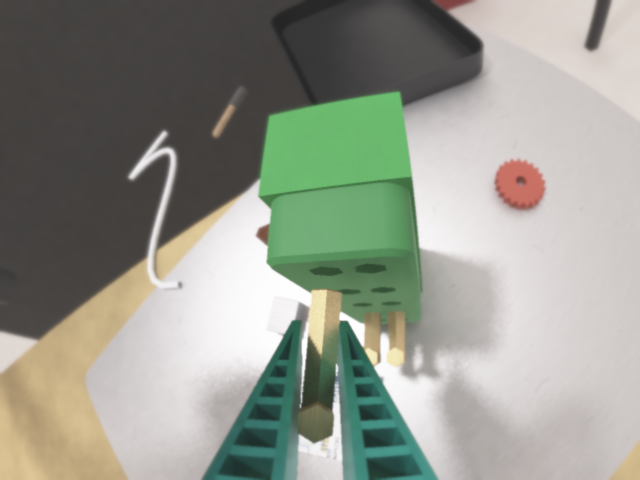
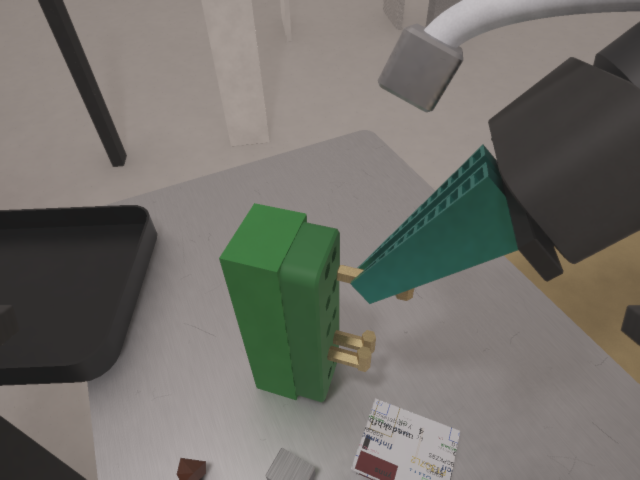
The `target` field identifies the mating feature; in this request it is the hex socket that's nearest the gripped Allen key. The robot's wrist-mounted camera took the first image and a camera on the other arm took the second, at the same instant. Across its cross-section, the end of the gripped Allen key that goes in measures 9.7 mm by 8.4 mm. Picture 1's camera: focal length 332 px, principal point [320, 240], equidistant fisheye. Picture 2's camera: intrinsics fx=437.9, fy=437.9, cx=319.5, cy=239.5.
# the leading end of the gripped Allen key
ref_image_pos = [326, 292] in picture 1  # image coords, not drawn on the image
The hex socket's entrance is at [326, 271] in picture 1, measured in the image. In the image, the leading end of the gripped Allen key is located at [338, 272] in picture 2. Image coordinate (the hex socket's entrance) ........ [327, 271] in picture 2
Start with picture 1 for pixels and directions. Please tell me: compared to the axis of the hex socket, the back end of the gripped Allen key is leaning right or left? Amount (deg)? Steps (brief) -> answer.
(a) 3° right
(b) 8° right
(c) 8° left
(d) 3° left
Leading end at [326, 292]
30 mm back along its center line: [317, 398]
If it were straight, that would be at [323, 398]
The difference has a component of 5.8 px left
At about 3.72 px/mm, that's 5.8 / 3.72 = 1.6 mm
Its back end leans asin(1.6 / 30) = 3° that way, so its leading end points right
Answer: d
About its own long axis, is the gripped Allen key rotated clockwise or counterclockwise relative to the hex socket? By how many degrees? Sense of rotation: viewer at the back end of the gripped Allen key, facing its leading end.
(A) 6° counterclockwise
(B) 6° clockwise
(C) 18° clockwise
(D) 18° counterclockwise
C
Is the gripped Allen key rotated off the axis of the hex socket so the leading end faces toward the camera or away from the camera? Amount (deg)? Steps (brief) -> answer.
If it were straight, the gripped Allen key would be seen about 78° from end-on
It's seen about 76° from end-on
Its back end leans 78 - 76 = 2° toward the camera, so its leading end points away from the camera
Answer: Away, 2°
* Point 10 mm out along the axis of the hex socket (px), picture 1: [325, 305]
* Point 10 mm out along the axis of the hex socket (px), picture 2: [345, 275]
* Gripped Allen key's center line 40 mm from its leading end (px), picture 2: [413, 290]
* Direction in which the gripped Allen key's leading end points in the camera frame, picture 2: [-0.94, -0.20, 0.29]
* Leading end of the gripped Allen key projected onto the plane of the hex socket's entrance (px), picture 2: [327, 269]
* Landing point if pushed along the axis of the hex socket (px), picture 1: [327, 270]
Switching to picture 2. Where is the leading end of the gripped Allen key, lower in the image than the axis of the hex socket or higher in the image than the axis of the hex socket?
Higher
